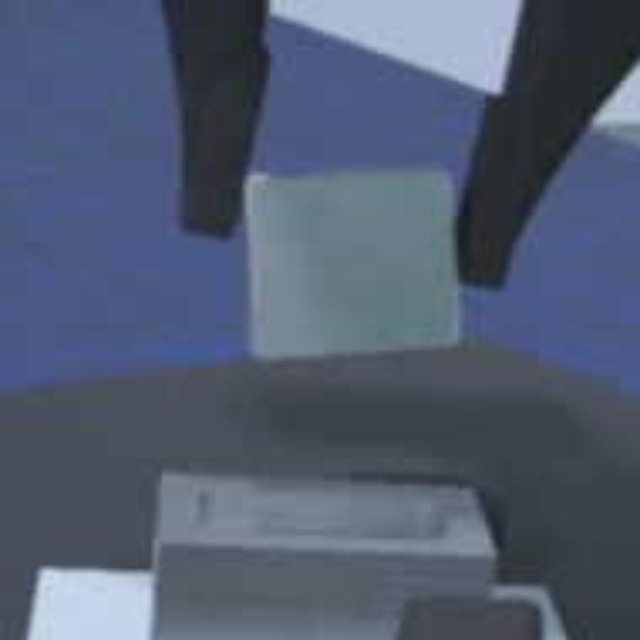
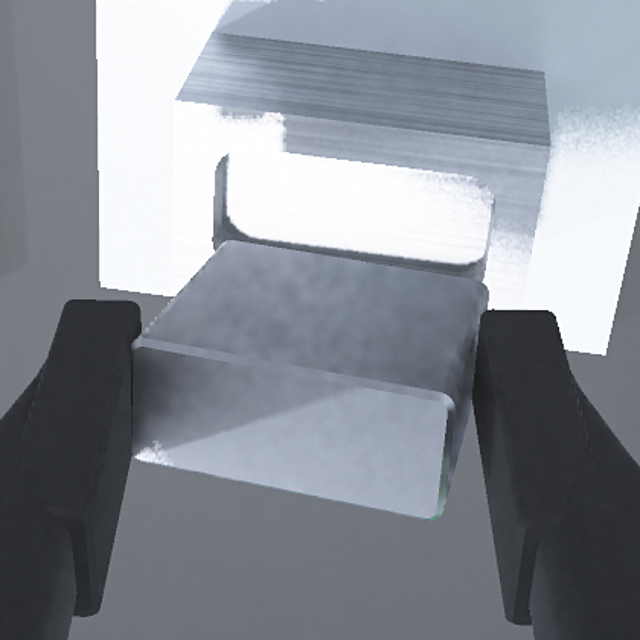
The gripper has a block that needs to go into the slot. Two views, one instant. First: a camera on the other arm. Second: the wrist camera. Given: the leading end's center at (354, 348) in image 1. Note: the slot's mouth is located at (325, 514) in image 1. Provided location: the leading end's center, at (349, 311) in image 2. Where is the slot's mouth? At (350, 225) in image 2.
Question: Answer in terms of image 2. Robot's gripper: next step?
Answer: Tilt the block's rear end 9° to the right and 10° further from the camera, pivoting on its leading end. Turn it 2° clockwise, as seen from its rear end. Shift the block 4.2 mm further from the camera. Then slide it straight in.
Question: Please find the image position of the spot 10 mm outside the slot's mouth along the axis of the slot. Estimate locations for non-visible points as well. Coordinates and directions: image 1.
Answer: (332, 447)
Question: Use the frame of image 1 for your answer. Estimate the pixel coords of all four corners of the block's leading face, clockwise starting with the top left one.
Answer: (251, 351), (446, 338), (458, 345), (256, 359)
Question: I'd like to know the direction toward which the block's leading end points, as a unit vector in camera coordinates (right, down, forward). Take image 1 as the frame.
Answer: [0.04, 1.00, 0.08]
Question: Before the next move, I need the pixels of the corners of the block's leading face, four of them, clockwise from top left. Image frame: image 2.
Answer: (226, 241), (485, 284), (473, 382), (221, 337)
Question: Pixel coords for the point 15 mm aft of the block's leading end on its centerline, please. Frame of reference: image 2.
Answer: (312, 377)
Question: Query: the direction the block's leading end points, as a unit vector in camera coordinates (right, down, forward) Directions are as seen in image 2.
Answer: [0.24, -0.27, 0.93]
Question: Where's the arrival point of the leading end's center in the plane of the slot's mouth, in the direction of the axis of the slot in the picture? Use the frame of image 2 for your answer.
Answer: (369, 199)
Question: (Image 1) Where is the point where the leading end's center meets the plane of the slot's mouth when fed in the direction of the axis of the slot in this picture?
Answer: (338, 505)
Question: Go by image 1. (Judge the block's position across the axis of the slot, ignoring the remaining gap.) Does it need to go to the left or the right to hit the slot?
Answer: left
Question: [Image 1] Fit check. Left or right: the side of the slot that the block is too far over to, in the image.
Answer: Right
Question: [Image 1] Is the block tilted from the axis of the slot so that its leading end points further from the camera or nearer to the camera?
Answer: nearer
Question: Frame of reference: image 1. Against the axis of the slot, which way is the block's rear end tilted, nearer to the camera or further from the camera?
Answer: further
